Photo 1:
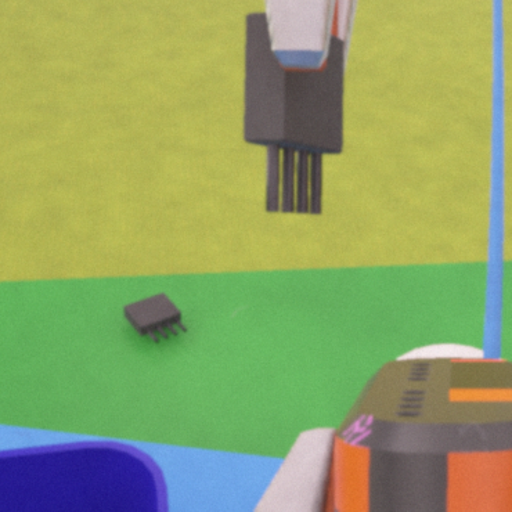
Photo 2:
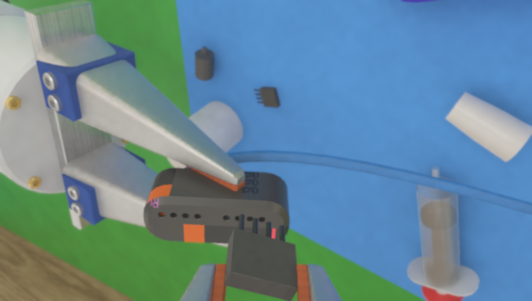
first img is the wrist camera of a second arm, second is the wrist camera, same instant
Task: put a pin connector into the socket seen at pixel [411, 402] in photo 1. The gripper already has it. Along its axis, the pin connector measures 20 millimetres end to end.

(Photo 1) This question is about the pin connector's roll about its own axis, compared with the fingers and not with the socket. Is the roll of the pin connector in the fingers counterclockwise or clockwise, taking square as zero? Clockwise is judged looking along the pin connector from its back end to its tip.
clockwise
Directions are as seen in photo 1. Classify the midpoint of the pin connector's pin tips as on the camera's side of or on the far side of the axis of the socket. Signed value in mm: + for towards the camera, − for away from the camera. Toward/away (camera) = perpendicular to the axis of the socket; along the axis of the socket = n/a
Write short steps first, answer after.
Photo 1: tip at (295, 213), socket at (411, 402)
Photo 2: tip at (262, 221), socket at (179, 216)
Let g be the gap along the axis, d the offset away from photo 1's camera, and s the offset to the right in photo 1
s ≈ -11.2 mm
In photo 1 it looks 20.0 mm out along the axis: 0.99 g + 0.16 d + 0.01 s = 20.0
In photo 2 it looks 19.9 mm across the axis (right is positive): 0.95 d + 0.33 s = 19.9
Solving: g = 16.3 mm, d = 24.8 mm
Answer: -24.8
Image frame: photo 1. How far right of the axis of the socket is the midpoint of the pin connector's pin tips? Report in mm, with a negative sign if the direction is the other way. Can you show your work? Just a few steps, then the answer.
Tip at (295, 213), socket at (411, 402)
Gap along the axis ≈ 16.3 mm
Pushed straight in, it lands at (292, 365)
Its miss has a component of 118.0 px left
Scale that way ≈ 10.58 px/mm
Offset = 118.0 / 10.58 = 11.2 mm
Answer: -11.2
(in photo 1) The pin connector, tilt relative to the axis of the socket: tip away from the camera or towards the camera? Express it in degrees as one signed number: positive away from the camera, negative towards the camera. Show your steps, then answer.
Tip at (295, 213)
10 mm back along its center line: (296, 121)
If it were straight, that would be at (296, 121)
The difference has a component of 0.0 px away from the camera
At about 1.15 px/mm, that's 0.0 / 1.15 = 0.0 mm
Its back end leans asin(0.0 / 10) = 0° that way
Answer: 0
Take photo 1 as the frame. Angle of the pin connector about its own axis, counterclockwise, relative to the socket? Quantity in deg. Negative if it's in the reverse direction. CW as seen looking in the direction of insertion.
-17
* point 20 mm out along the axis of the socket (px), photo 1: (414, 163)
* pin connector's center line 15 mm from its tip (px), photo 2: (261, 267)
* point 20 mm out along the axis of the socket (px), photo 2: (166, 268)
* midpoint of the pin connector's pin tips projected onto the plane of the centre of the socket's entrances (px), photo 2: (262, 182)
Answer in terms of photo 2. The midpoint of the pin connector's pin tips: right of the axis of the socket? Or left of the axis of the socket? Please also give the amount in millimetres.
22.0 mm right
